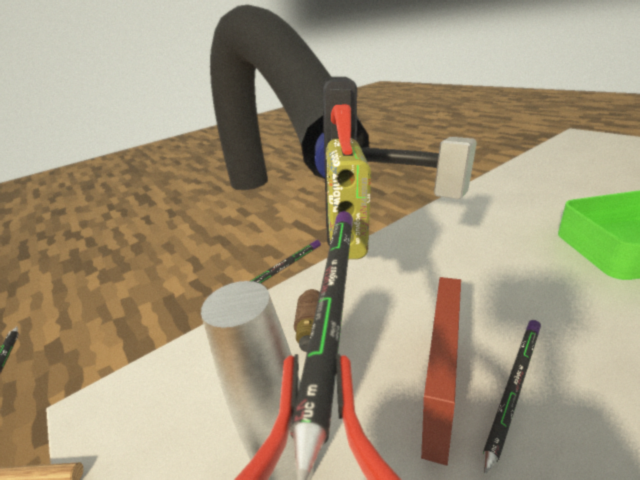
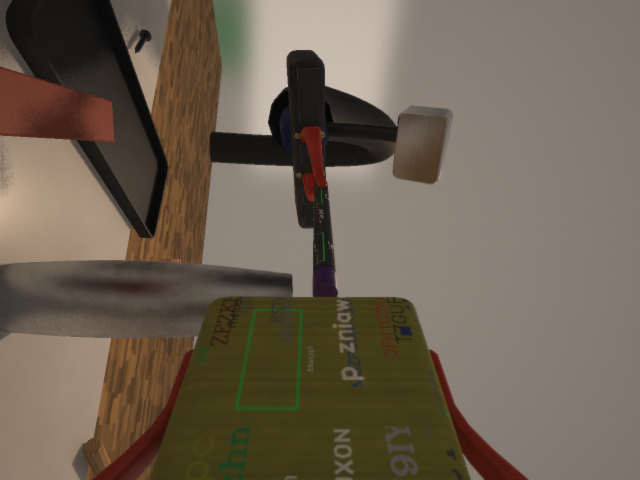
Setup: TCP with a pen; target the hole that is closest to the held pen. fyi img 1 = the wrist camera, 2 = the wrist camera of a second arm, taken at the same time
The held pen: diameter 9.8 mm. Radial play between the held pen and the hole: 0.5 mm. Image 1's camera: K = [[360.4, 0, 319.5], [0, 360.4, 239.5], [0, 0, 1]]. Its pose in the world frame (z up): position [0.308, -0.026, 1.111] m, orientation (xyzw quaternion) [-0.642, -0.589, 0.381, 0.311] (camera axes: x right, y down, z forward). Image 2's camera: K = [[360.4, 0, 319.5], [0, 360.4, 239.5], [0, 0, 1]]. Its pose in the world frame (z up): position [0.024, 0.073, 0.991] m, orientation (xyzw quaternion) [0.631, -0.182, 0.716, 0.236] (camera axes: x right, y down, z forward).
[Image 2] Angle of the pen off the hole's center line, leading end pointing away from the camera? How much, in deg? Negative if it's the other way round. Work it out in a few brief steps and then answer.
Leading end at (325, 295)
50 mm back along its center line: (322, 237)
If it were straight, that would be at (322, 225)
The difference has a component of 11.0 px away from the camera
At about 1.68 px/mm, that's 11.0 / 1.68 = 6.5 mm
Its back end leans asin(6.5 / 50) = 7° that way, so its leading end points toward the camera
So: -7

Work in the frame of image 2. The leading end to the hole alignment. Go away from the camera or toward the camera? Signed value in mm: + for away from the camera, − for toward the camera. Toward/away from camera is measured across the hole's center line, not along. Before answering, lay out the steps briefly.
Image 2: leading end at (325, 295), hole at (322, 325)
Image 1: leading end at (344, 218), hole at (346, 209)
Let g be the gap along the axis, d the offset away from image 2's camera, and s the offset to the right in image 2
s ≈ 1.3 mm
In image 2 it looks 11.3 mm out along the axis: 0.74 g - 0.67 d = 11.3
In image 1 it looks -1.9 mm across the axis (right is positive): -0.98 d + 0.22 s = -1.9
Solving: g = 17.3 mm, d = 2.2 mm
So: -2.2

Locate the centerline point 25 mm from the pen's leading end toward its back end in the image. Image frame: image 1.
(341, 237)

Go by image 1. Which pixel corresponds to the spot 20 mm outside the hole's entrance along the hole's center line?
(348, 222)

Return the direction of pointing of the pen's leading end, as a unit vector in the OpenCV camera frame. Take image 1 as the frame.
[0.12, -0.45, 0.89]

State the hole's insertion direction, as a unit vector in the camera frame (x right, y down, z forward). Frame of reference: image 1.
[-0.01, -0.45, 0.89]

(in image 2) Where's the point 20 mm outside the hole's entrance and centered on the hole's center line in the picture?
(321, 286)

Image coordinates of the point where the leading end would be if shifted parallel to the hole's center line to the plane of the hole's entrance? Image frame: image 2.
(326, 329)

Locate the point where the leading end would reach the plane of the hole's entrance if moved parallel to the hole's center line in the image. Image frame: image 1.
(342, 207)
